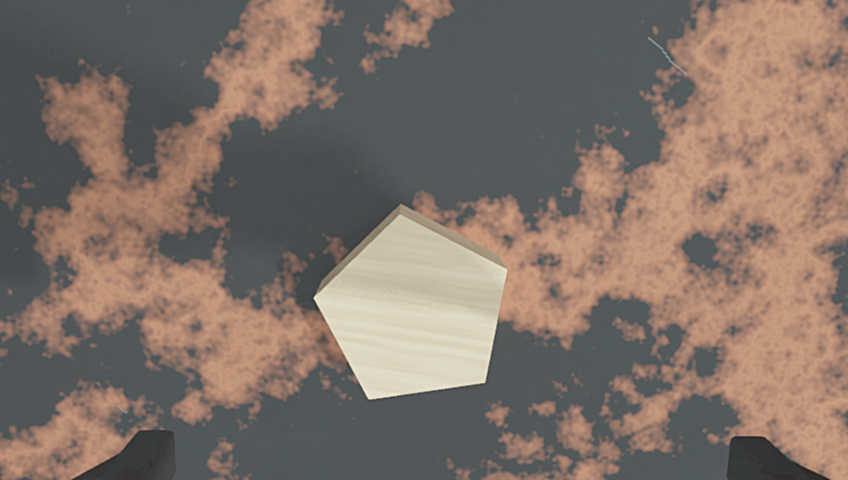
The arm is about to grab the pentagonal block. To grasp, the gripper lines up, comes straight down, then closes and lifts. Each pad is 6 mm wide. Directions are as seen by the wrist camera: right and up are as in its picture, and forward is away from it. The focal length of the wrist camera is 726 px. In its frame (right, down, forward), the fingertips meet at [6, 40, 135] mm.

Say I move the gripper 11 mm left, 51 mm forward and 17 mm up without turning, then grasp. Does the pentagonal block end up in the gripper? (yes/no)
no
